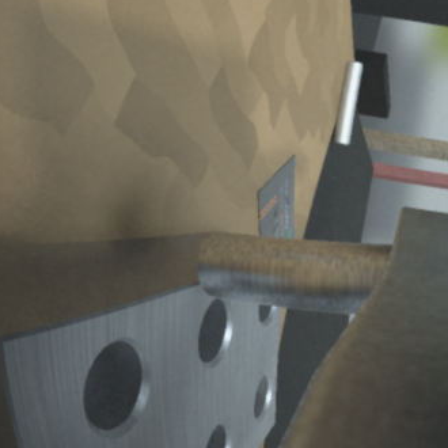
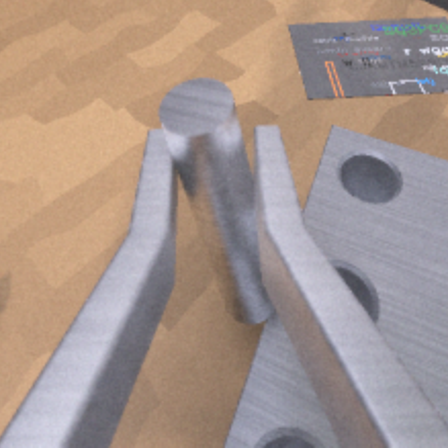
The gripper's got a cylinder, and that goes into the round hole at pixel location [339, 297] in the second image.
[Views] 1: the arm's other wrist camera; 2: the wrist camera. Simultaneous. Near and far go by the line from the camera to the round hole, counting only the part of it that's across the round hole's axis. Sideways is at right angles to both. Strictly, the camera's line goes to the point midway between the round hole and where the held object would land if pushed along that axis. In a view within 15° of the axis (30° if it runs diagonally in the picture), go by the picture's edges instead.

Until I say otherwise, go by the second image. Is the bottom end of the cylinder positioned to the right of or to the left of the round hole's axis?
Left
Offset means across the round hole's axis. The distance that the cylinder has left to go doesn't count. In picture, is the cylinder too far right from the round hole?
No
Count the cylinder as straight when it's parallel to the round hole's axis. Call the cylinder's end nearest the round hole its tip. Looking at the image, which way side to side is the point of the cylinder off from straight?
Right
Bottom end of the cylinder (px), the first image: (215, 263)
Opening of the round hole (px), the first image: (216, 332)
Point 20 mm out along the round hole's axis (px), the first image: (288, 354)
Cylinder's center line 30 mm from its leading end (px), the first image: (339, 277)
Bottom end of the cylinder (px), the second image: (250, 293)
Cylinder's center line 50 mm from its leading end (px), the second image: (215, 171)
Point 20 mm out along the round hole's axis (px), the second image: (347, 254)
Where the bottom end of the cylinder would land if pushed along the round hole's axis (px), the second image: (250, 299)
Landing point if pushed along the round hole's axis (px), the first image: (204, 259)
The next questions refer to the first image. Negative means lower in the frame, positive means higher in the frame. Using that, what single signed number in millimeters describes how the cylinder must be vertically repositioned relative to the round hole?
-17 mm
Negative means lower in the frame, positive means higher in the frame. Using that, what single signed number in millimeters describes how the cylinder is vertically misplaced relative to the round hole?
+17 mm
